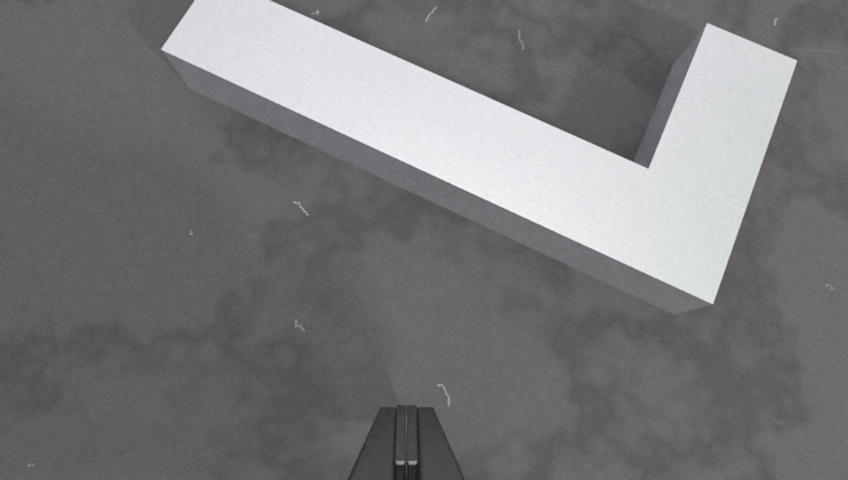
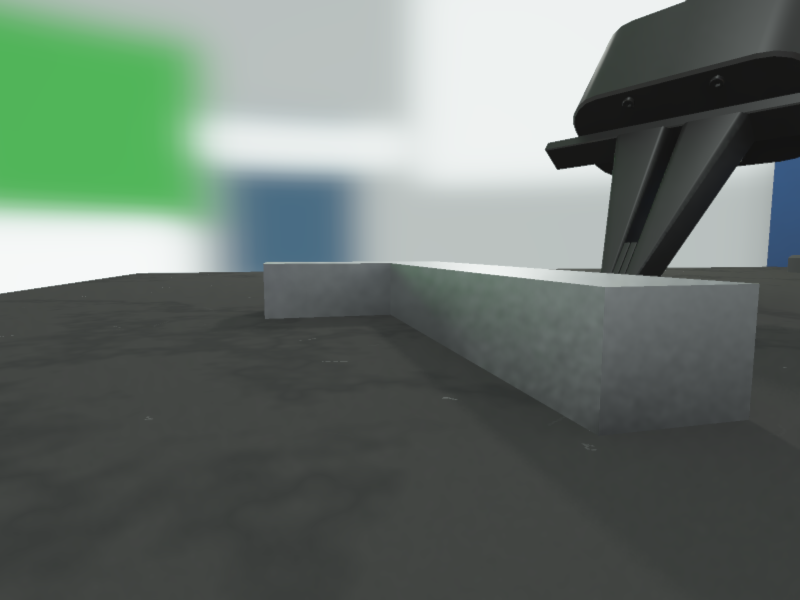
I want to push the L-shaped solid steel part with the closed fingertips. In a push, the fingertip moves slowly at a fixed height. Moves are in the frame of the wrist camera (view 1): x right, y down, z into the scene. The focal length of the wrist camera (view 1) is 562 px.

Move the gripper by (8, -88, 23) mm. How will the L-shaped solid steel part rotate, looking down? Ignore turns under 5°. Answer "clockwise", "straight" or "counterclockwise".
clockwise
